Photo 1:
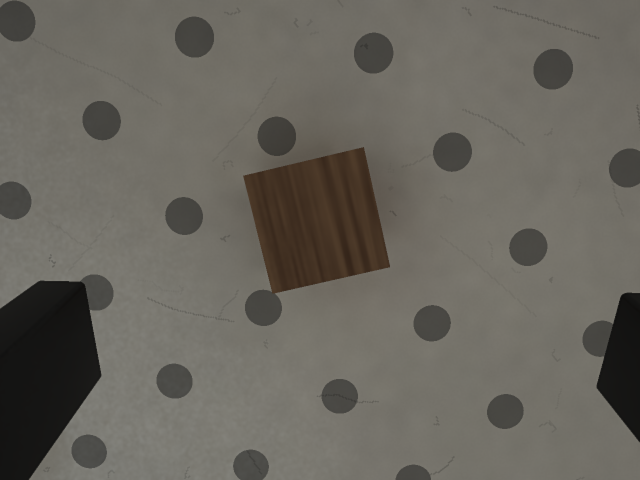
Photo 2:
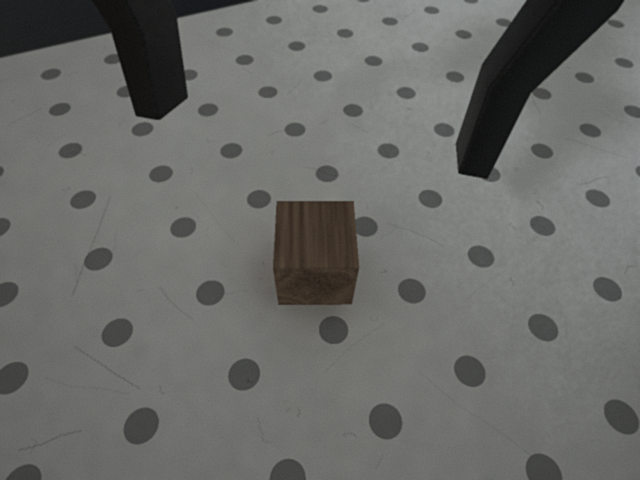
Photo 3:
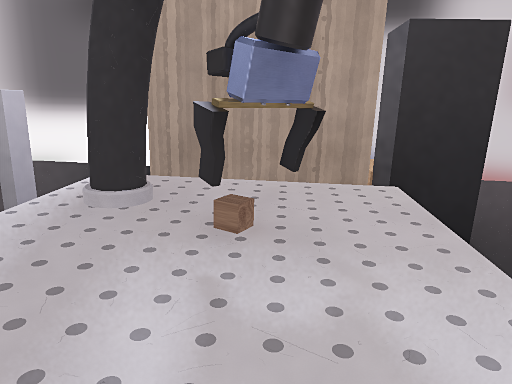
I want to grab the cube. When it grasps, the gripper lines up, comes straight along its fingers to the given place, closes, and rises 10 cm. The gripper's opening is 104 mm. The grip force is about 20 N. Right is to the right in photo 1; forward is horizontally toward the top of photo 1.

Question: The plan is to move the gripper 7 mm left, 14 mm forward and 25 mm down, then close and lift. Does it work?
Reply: No

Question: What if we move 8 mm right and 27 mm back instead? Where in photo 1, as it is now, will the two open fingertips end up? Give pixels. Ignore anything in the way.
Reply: (140, 456) and (639, 469)

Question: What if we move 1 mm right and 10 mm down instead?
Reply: (117, 319) and (586, 329)
